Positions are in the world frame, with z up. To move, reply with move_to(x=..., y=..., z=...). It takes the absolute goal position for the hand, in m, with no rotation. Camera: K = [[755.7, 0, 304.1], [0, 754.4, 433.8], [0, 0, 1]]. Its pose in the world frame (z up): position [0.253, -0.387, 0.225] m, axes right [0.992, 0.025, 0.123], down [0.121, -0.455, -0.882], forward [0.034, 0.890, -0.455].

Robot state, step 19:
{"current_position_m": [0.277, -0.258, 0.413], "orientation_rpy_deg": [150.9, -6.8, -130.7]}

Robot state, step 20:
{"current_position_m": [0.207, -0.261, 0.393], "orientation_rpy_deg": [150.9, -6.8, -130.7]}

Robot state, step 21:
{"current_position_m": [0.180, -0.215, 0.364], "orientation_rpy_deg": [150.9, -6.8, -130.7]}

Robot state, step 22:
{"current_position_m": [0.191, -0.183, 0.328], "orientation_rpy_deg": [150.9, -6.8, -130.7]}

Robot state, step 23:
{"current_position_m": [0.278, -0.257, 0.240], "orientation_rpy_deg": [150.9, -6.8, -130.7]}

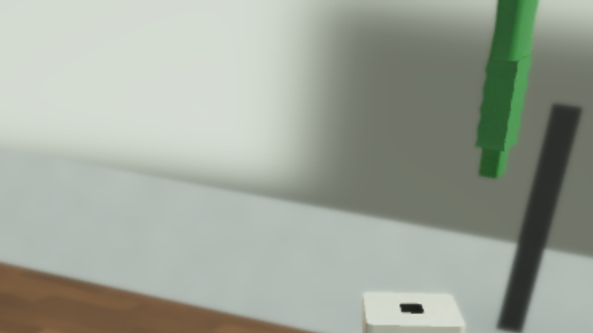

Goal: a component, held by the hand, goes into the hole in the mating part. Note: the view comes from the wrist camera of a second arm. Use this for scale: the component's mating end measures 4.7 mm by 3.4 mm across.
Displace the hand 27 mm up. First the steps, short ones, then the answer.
Now at [0.278, -0.257, 0.240]
Move by [0.000, 0.000, 0.027]
x: 0.278 + 0.000 = 0.278
y: -0.257 + 0.000 = -0.257
z: 0.240 + 0.027 = 0.267
Answer: move_to(x=0.278, y=-0.257, z=0.267)
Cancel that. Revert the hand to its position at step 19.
move_to(x=0.277, y=-0.258, z=0.413)
